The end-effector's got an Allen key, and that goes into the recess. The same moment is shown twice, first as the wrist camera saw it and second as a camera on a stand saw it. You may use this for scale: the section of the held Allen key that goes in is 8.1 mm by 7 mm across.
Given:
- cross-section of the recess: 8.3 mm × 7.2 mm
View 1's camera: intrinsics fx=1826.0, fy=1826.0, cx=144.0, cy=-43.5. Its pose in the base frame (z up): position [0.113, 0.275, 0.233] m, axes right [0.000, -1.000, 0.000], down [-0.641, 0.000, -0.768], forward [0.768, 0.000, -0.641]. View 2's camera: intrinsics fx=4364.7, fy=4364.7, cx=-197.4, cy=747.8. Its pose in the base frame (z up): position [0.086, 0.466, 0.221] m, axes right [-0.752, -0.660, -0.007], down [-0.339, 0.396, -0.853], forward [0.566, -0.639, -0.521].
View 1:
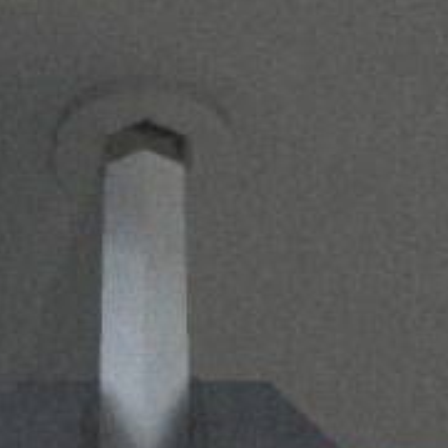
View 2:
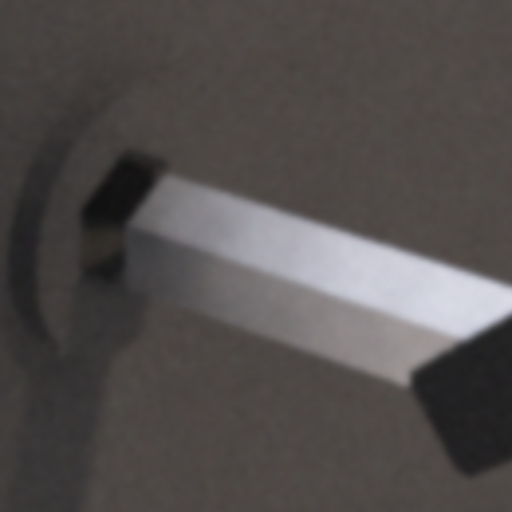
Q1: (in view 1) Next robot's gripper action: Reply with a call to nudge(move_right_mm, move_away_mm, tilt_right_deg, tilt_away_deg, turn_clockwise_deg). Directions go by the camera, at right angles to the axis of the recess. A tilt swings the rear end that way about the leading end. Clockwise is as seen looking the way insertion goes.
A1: nudge(0.1, 0.0, 0, 0, 0)
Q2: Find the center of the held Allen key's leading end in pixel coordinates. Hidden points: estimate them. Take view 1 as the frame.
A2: (144, 176)
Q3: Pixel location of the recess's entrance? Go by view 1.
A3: (145, 157)
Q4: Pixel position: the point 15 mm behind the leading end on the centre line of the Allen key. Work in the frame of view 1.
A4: (144, 306)
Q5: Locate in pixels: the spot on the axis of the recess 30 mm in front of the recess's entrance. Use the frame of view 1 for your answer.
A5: (145, 432)
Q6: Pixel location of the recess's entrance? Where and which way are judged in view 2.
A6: (124, 223)
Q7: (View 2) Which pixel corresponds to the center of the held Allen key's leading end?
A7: (156, 234)
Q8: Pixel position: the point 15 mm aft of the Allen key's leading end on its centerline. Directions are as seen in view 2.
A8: (365, 305)
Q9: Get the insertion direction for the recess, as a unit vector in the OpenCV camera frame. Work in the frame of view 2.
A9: [-0.75, -0.34, 0.57]
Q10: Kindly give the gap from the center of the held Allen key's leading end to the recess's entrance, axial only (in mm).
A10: 2
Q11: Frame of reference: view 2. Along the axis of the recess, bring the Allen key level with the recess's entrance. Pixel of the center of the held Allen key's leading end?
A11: (124, 223)
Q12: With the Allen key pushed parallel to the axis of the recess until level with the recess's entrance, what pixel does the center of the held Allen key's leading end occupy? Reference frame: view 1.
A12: (144, 157)
